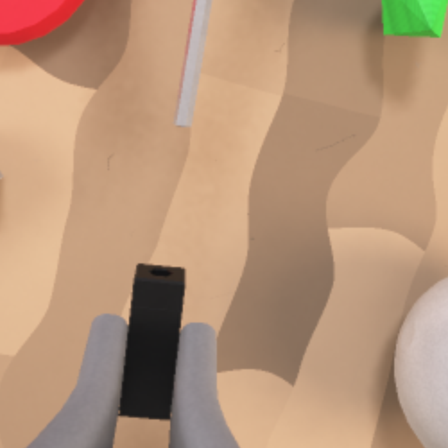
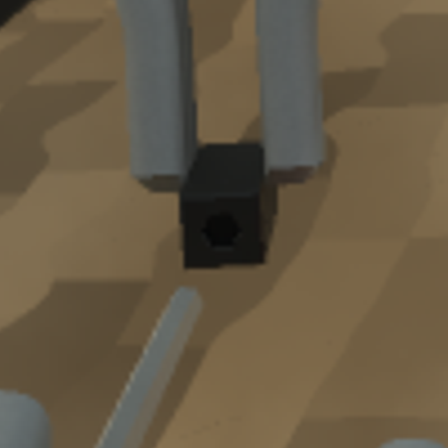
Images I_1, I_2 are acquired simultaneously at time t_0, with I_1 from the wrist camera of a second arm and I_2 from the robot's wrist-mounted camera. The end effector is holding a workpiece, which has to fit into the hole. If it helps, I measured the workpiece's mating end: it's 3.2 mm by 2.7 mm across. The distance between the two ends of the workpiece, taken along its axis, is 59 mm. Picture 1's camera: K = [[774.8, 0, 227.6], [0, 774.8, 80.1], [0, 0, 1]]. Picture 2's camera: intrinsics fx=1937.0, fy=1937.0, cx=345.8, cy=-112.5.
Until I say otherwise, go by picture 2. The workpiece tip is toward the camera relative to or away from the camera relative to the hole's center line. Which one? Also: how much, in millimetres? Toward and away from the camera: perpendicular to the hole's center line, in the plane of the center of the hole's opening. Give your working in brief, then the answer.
Picture 2: leading end at [186, 301], hole at [221, 231]
Picture 1: leading end at [182, 126], hole at [160, 272]
Let g be the gap along the axis, d the offset away from picture 2's camera, and s the offset to the right in picture 2
s ≈ -1.0 mm
In picture 2 it looks 7.0 mm out along the axis: 0.29 g + 0.96 d + 0.01 s = 7.0
In picture 1 it looks 24.0 mm out along the axis: 0.95 g + 0.29 d + 0.12 s = 24.0
Solving: g = 25.5 mm, d = -0.4 mm
=> 0.4 mm toward
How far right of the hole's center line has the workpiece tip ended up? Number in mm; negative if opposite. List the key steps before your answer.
Leading end at [186, 301], hole at [221, 231]
Gap along the axis ≈ 25.5 mm
Pushed straight in, it lands at [213, 226]
Its miss has a component of 9.3 px left
Scale that way ≈ 9.46 px/mm
Offset = 9.3 / 9.46 = 1.0 mm
=> -1.0
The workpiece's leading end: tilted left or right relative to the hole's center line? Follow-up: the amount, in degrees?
2° right
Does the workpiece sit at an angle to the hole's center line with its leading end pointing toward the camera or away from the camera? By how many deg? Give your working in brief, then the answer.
Leading end at [186, 301]
30 mm back along its center line: [125, 429]
If it were straight, that would be at [144, 423]
The difference has a component of 12.2 px away from the camera
At about 12.47 px/mm, that's 12.2 / 12.47 = 1.0 mm
Its rear end leans asin(1.0 / 30) = 2° that way, so its leading end points toward the camera
=> 2° toward
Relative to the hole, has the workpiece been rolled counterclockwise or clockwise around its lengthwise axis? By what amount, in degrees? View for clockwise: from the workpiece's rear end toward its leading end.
Hard to tell from this view: somewhere between 36° clockwise and 1° counterclockwise. A closer look or another angle would help.
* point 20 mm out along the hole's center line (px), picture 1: [173, 157]
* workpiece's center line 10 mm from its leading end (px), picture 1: [191, 67]
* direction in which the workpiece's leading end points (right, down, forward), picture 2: [0.08, -0.12, 0.99]
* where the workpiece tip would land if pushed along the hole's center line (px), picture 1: [165, 273]
